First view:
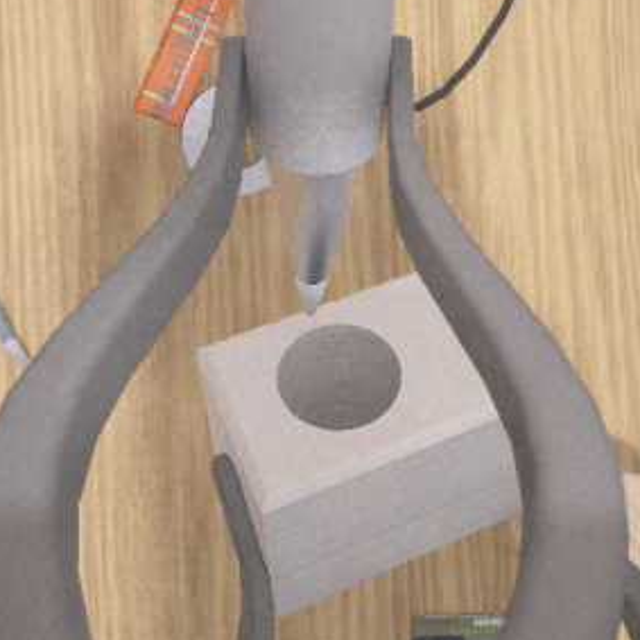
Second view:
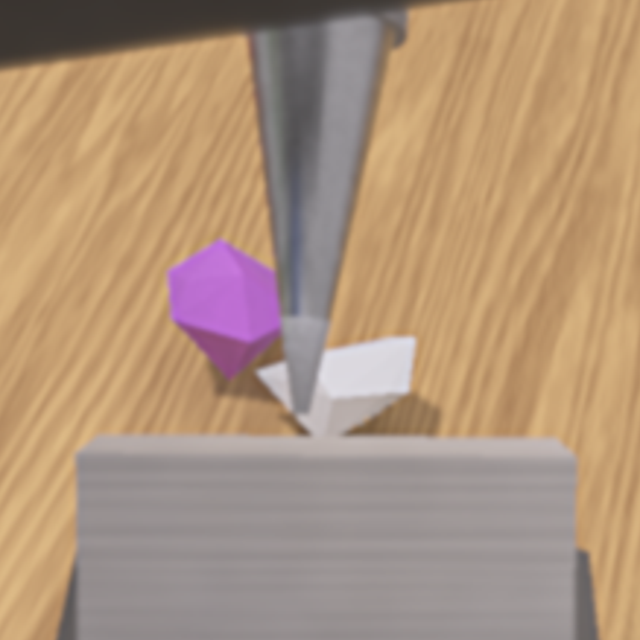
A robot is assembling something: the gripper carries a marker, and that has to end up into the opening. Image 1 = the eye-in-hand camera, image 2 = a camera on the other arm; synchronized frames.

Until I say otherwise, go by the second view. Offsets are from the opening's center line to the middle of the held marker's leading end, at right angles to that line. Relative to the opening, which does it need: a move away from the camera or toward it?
toward
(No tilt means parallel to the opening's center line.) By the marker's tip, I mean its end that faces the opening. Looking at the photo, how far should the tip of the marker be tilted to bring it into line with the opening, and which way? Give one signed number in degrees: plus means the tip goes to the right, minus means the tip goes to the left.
2.9°
